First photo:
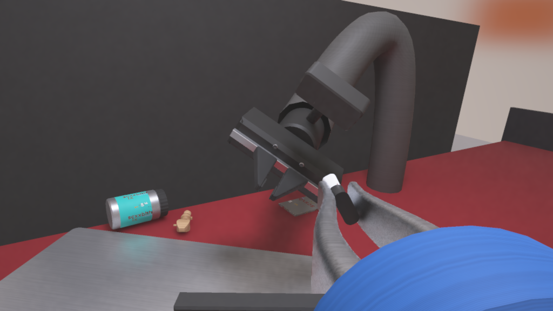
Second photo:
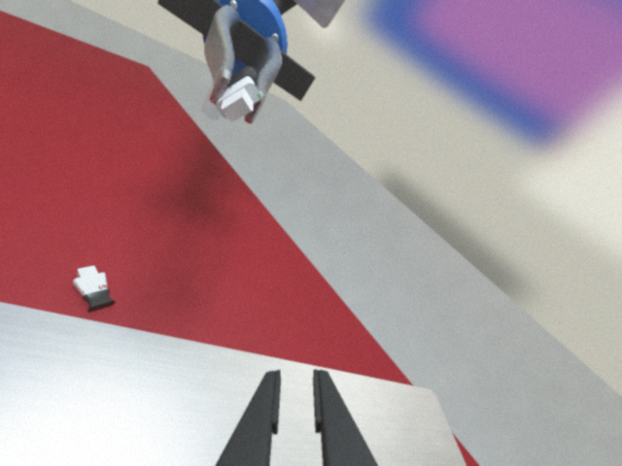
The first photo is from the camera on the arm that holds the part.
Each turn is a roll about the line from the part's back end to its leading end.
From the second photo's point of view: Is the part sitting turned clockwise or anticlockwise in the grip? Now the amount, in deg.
clockwise, 29.3 degrees
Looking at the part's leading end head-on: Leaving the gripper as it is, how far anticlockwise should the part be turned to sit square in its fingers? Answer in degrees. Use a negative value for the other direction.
29.3
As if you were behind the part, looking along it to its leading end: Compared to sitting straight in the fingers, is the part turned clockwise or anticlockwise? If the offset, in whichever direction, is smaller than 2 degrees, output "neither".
anticlockwise
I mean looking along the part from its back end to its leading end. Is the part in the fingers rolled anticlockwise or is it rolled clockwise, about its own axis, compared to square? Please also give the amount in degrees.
anticlockwise, 29.3 degrees
